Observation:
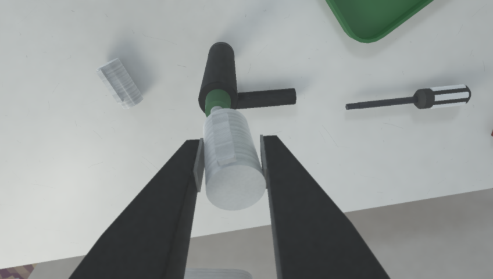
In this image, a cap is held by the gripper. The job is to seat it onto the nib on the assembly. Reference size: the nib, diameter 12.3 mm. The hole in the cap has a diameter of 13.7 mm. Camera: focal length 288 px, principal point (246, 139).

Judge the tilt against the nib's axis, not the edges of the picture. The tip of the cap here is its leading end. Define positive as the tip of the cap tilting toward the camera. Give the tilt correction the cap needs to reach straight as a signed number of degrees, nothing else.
-3.0
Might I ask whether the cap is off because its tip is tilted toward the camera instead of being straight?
Yes
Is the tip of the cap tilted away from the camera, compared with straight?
No
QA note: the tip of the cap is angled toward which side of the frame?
Left
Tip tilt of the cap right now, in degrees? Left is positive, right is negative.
+5.3°
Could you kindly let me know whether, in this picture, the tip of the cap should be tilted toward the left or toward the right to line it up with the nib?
The tip should be tilted toward the right.
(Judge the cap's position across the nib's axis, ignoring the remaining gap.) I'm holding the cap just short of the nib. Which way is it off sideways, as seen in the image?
Right.
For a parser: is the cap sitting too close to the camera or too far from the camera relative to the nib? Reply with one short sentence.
It is too close to the camera.
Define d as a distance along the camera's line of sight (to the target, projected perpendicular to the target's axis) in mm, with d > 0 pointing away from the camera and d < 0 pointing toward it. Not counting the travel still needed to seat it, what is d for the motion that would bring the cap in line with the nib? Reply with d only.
2
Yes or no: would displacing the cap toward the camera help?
No
